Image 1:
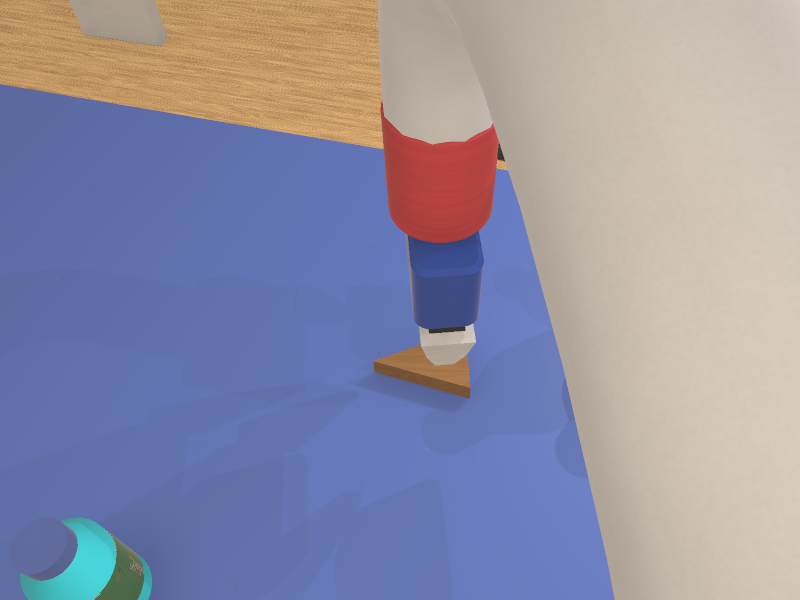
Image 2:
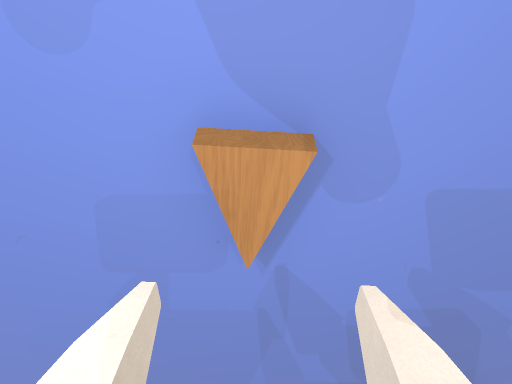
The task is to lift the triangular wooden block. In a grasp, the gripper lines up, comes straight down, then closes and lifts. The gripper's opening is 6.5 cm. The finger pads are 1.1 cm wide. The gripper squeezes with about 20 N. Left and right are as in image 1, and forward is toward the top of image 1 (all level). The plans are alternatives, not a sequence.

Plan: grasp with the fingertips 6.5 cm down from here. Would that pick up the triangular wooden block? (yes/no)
yes

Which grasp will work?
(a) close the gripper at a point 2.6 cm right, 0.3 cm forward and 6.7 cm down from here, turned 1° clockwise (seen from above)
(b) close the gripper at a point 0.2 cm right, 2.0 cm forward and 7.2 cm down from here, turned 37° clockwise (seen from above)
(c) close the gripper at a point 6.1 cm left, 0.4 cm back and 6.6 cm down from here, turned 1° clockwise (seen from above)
(a)

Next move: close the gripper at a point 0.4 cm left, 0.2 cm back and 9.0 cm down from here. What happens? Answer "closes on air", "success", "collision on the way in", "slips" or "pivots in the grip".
collision on the way in

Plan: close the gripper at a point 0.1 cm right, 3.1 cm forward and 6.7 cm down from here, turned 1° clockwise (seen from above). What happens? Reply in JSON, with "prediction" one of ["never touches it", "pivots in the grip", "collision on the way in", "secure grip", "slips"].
{"prediction": "collision on the way in"}

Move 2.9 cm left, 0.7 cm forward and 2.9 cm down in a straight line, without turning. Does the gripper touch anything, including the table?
No
